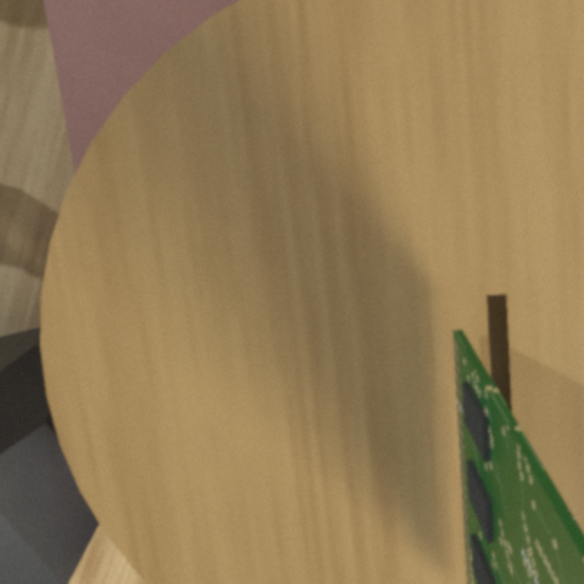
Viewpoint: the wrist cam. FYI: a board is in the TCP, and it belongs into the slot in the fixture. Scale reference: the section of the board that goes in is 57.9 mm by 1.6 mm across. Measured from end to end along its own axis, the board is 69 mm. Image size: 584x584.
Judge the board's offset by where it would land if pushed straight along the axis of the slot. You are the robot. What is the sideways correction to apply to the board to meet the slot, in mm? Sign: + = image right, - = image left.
+6.6 mm
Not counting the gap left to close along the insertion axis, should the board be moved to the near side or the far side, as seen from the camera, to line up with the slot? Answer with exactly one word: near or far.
near
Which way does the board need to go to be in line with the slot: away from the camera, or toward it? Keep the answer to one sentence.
It needs to go toward the camera.
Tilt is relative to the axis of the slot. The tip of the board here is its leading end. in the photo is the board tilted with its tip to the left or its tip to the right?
left
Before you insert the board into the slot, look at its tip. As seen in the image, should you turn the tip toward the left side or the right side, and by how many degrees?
The right side, 15.6 degrees
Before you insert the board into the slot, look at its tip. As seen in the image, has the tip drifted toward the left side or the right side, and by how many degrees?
The left side, 15.6 degrees
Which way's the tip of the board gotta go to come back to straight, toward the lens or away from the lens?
Toward
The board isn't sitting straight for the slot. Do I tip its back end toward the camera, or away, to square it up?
Away
